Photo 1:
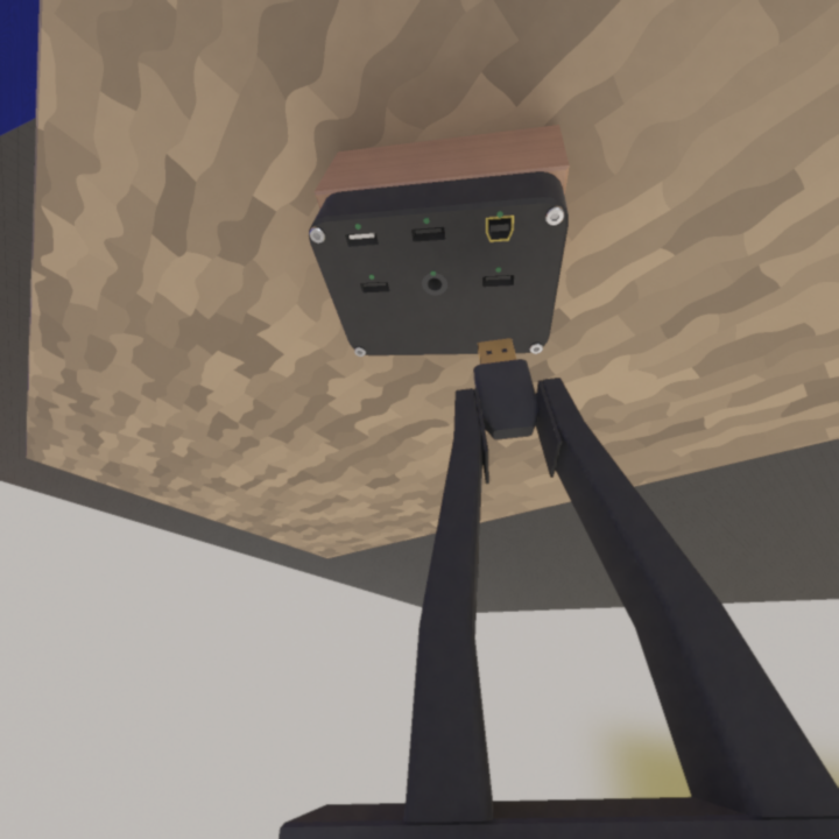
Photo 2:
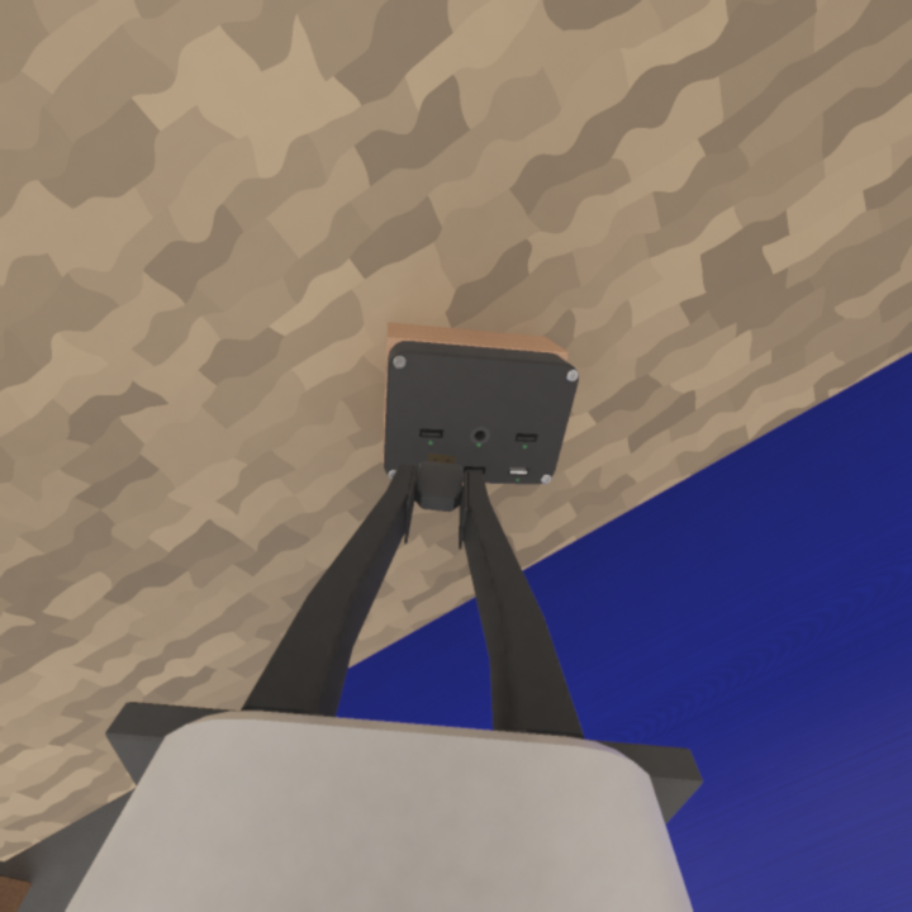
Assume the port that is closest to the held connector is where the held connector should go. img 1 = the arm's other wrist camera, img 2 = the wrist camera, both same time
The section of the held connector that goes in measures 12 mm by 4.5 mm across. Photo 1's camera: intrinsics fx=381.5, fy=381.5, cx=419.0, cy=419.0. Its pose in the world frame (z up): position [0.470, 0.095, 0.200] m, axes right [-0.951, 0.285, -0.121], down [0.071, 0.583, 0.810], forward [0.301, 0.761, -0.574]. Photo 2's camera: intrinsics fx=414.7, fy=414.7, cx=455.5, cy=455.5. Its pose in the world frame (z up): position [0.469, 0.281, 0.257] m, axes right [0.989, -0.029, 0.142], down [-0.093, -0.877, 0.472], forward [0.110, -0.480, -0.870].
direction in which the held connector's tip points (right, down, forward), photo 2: [0.01, -0.42, 0.91]
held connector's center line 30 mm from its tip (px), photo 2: (438, 493)
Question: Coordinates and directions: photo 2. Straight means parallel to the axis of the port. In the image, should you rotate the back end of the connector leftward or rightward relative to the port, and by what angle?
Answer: Rightward, 8°
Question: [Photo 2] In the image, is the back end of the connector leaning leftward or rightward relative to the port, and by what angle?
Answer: Leftward, 8°
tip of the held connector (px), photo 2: (441, 459)
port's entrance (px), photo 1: (498, 281)
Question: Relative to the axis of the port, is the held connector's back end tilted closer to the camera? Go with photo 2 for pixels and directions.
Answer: yes
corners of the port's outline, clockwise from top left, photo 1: (482, 276), (514, 274), (513, 285), (482, 287)
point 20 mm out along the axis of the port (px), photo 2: (435, 451)
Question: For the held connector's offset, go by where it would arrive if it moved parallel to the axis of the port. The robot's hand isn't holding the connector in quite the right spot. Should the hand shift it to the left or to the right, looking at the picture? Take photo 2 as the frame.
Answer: It should shift it to the left.
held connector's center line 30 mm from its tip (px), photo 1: (508, 412)
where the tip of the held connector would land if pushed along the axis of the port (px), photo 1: (494, 287)
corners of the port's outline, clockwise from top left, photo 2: (419, 428), (443, 429), (442, 438), (419, 437)
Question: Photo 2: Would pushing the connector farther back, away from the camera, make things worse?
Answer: No
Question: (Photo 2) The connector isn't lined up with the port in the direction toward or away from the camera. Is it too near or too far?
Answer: Too near
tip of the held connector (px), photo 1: (494, 344)
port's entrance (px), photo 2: (431, 433)
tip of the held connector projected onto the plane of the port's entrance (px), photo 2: (434, 428)
